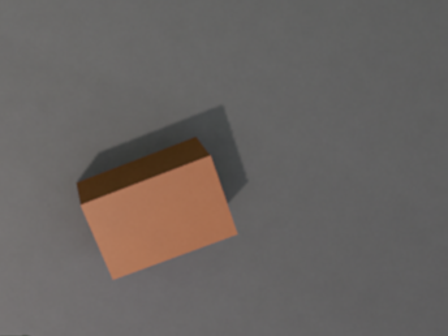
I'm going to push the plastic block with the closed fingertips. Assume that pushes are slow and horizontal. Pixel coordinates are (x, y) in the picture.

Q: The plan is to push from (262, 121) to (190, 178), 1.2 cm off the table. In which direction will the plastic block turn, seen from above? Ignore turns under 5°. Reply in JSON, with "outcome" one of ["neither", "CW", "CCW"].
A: {"outcome": "neither"}
